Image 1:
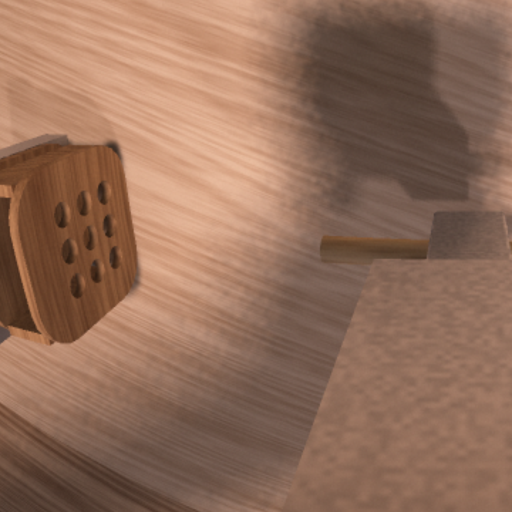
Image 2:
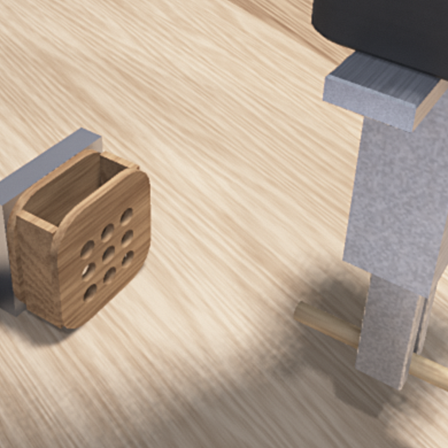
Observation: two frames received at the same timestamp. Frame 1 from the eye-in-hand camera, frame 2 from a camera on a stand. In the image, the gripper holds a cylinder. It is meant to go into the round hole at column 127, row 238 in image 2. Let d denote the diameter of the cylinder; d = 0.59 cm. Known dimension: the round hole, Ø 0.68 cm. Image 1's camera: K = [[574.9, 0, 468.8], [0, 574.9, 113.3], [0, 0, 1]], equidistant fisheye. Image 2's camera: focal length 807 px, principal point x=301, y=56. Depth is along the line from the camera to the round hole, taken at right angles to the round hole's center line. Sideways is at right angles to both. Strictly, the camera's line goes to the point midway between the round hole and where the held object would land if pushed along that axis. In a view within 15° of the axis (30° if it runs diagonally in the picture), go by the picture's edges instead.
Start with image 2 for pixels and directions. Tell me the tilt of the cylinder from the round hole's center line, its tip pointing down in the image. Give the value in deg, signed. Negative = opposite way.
+1
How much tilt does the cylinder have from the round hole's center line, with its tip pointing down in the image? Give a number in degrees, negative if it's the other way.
+1
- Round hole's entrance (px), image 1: x=84, y=203
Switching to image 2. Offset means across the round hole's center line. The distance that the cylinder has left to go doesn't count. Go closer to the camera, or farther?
Farther.
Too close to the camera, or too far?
Too close.
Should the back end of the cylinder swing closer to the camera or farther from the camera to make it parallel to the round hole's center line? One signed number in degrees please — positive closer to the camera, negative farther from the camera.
-1
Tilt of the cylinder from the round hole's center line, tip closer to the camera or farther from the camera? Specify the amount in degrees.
Farther, 1°
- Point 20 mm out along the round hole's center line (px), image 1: x=142, y=208
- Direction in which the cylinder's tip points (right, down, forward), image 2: [-0.87, -0.28, 0.40]
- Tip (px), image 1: x=323, y=249
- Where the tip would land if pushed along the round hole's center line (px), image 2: x=119, y=224
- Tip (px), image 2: x=298, y=310
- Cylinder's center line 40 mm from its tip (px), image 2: x=417, y=365
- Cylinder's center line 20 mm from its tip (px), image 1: x=415, y=253
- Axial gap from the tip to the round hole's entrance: 71.0 mm
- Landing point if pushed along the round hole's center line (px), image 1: x=67, y=227
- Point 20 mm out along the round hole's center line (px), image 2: x=172, y=260
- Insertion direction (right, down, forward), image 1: [-1.00, 0.00, 0.01]
